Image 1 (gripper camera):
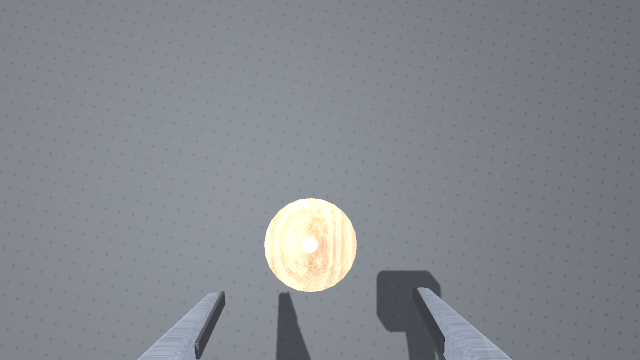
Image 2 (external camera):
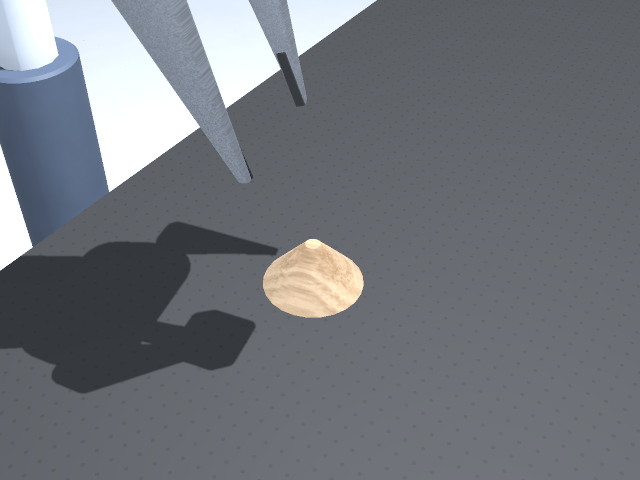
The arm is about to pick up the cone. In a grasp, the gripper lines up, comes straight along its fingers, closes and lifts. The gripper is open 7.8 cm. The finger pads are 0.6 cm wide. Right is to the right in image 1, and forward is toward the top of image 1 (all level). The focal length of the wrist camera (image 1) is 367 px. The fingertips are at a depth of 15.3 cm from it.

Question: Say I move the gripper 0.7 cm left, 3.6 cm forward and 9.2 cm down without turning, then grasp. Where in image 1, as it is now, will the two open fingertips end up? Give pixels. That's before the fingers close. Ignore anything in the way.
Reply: (251, 221) and (366, 218)

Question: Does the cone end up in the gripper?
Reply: No.

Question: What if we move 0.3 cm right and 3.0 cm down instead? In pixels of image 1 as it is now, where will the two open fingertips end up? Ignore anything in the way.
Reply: (246, 287) and (402, 284)

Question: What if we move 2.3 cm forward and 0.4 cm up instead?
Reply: (224, 242) and (412, 238)
